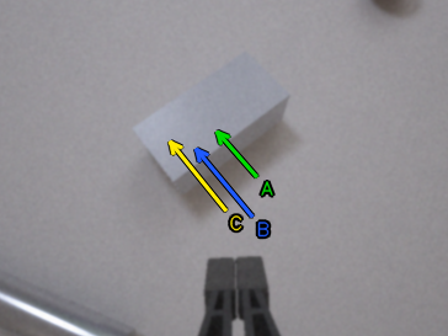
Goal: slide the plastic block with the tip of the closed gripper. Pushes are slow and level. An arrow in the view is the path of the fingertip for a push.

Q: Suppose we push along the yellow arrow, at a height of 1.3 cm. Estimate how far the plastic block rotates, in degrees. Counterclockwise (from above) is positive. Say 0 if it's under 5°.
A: -35
